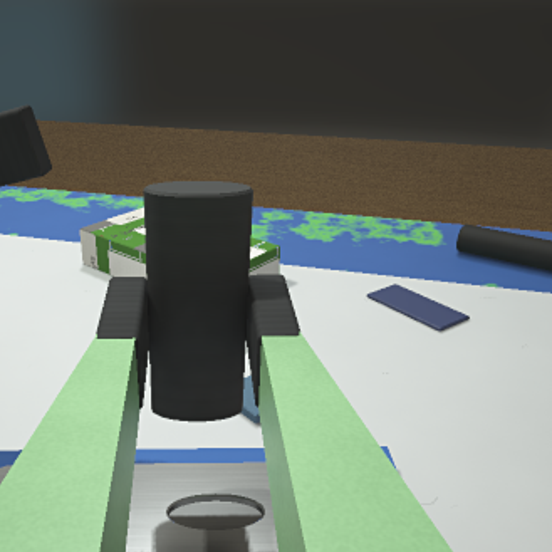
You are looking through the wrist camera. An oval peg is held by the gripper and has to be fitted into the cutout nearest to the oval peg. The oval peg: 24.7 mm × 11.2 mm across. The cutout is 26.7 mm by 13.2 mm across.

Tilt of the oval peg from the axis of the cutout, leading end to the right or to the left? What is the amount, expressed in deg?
1° left
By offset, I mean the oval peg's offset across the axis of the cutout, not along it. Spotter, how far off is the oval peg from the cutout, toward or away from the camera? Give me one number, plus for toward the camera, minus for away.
-9.4 mm
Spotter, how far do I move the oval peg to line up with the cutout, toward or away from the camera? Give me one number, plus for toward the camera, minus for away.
+9.4 mm
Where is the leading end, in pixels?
[197, 410]
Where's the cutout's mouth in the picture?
[215, 511]
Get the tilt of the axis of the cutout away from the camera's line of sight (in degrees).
46
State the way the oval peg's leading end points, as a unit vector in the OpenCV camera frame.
[0.00, 0.86, 0.51]
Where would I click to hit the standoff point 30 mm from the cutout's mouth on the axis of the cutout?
[216, 424]
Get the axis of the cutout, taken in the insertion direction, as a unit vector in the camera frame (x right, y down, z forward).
[0.01, 0.86, 0.51]
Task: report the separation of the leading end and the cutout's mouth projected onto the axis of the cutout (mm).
27.7
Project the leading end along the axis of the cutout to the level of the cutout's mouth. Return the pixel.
[197, 488]
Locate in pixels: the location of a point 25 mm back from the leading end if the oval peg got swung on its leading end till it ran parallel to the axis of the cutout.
[196, 329]
